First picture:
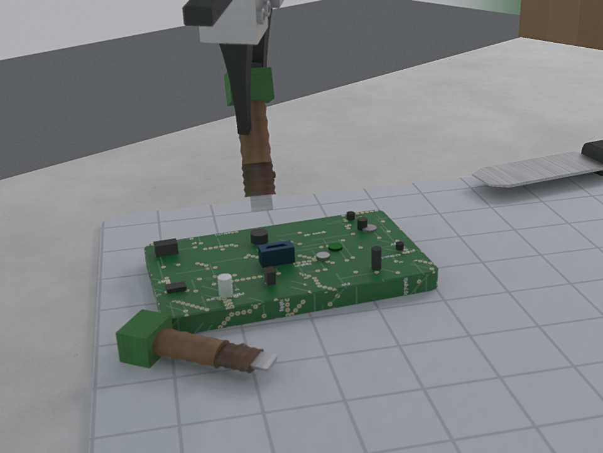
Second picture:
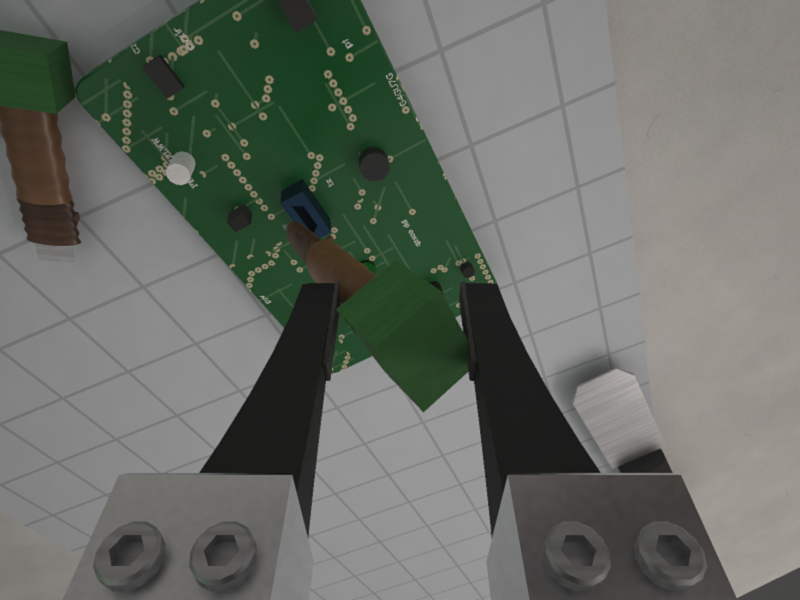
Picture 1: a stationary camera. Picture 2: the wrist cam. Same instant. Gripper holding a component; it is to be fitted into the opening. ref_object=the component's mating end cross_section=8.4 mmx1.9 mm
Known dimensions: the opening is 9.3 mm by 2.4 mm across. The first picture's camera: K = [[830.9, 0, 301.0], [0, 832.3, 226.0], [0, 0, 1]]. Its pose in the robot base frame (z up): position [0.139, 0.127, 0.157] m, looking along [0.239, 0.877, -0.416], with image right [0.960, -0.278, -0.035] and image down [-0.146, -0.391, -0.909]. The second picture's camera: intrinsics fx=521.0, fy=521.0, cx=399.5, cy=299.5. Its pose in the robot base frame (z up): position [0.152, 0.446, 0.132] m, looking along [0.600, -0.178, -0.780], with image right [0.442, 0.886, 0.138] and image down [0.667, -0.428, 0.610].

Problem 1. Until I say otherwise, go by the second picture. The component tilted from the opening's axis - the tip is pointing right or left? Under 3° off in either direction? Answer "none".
Left
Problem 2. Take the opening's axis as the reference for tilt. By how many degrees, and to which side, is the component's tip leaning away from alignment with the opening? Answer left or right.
22 degrees, left
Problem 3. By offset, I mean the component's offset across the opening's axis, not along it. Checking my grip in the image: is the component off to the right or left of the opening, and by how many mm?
Left, 2.4 mm
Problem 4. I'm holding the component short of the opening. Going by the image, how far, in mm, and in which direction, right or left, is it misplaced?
2.4 mm, left
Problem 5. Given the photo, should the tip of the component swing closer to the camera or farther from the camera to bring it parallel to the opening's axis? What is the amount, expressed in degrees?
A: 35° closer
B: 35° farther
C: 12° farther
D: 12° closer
D
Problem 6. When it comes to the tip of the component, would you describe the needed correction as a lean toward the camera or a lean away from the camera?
Toward
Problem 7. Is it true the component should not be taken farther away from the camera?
No
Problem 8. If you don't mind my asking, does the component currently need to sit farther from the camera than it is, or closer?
farther
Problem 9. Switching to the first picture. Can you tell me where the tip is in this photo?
(262, 211)
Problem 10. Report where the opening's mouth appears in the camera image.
(276, 246)
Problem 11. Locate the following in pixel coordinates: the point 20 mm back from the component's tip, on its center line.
(256, 158)
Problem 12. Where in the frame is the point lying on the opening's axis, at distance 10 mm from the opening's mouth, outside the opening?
(274, 222)
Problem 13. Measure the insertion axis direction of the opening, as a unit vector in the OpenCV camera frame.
[0.03, 0.91, 0.42]
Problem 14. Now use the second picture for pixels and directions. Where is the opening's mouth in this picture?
(306, 218)
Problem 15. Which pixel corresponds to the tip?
(295, 235)
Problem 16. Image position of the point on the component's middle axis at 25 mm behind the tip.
(344, 279)
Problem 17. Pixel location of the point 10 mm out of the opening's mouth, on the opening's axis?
(306, 239)
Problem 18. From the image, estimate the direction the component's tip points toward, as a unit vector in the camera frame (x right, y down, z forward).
[-0.51, -0.41, 0.76]
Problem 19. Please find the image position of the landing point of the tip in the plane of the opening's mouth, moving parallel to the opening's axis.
(296, 203)
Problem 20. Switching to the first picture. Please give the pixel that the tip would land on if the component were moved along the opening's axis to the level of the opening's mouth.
(264, 247)
